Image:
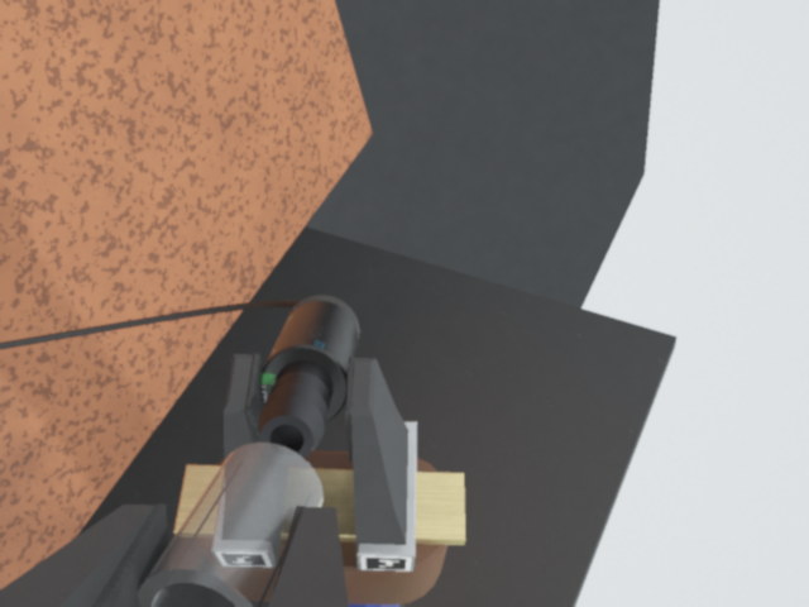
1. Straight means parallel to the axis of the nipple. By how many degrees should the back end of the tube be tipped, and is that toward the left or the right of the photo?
7°, toward the right.
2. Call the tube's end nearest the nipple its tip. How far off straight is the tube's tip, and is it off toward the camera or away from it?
10°, toward the camera
